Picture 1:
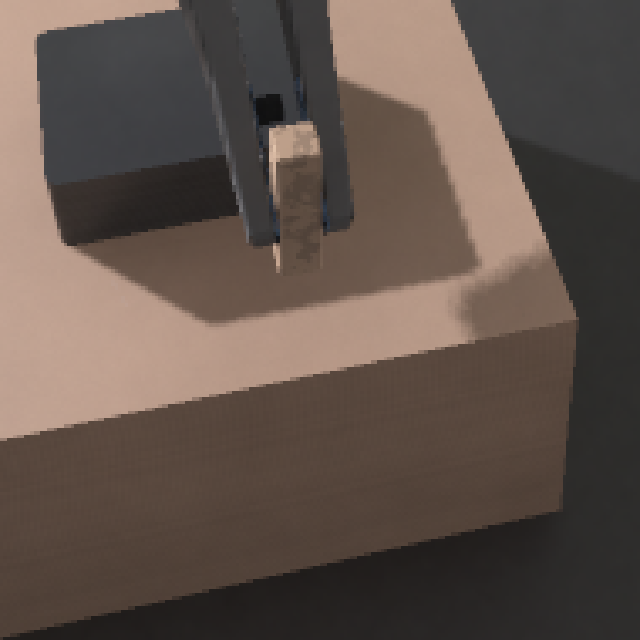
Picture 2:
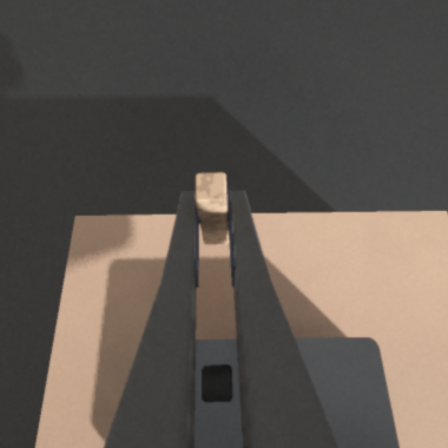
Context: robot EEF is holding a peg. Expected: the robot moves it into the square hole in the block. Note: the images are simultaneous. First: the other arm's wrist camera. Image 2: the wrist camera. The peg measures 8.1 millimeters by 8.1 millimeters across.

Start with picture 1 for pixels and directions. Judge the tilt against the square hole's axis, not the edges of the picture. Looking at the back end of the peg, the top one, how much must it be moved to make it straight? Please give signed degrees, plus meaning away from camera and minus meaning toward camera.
+3°
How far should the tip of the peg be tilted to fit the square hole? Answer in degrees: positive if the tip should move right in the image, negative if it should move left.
+3°
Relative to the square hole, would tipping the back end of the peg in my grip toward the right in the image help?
No
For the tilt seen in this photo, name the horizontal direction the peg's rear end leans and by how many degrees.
Right, 3°
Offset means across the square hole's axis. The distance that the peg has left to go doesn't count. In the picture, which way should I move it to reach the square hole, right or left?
left
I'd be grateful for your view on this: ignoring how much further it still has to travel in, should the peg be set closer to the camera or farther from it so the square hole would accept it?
farther
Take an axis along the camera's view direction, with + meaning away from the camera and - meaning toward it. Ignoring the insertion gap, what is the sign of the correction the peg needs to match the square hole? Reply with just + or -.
+
